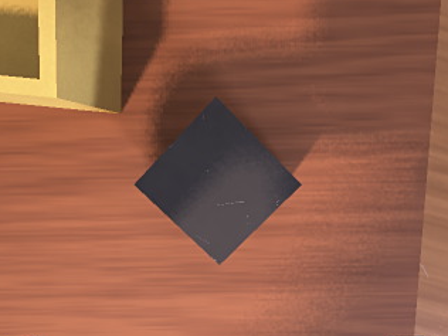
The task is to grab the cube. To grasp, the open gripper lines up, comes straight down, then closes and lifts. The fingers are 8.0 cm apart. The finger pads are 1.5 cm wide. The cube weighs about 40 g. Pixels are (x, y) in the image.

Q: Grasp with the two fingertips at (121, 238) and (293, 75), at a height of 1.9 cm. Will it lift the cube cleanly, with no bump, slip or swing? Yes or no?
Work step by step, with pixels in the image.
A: Way in: clear.
The fingers overlap it by 1.6 cm from their tips.
Width at the pads: 3.5 cm
Once gripped, the pads press on it head-on.
Weight: about 40 g
Center of mass: (222, 179), 0.9 cm horizontally from the middle of where it's gripped
The pads can hold that.
Answer: Yes
